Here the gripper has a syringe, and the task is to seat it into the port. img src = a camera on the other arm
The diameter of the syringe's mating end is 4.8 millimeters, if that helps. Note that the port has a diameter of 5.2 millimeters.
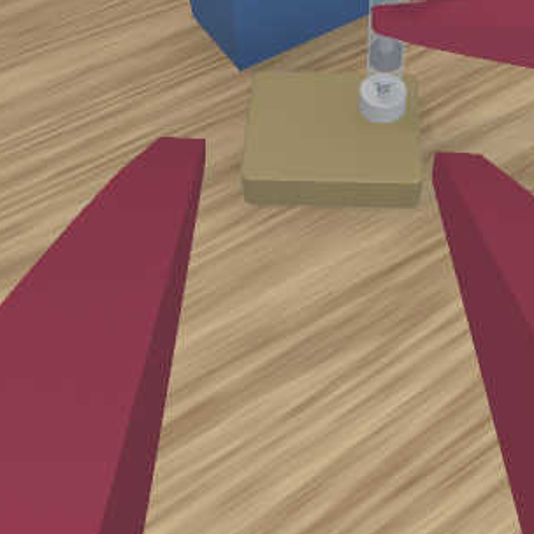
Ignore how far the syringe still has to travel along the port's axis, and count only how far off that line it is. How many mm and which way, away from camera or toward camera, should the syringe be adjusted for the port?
4.2 mm away from the camera.
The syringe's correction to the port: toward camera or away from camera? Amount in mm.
Away from camera, 4.2 mm.
